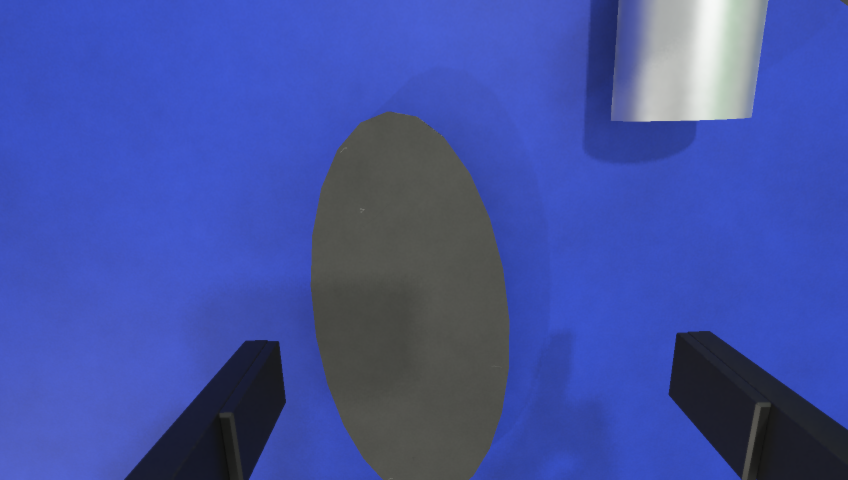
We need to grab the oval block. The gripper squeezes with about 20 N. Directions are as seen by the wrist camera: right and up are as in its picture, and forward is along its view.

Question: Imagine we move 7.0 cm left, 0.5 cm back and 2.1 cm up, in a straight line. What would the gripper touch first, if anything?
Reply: Nothing

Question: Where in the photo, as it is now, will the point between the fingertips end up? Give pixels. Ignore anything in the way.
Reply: [140, 274]

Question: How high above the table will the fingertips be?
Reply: 5.9 cm

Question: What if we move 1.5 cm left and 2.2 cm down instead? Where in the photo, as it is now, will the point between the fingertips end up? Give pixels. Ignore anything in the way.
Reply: [408, 471]

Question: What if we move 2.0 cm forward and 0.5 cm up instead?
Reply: [468, 327]

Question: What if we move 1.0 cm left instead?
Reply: [432, 367]

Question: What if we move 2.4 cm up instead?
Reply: [476, 257]

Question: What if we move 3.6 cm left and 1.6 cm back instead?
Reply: [290, 391]

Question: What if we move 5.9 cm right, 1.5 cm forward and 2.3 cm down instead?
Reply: [704, 442]

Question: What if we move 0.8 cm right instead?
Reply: [515, 367]
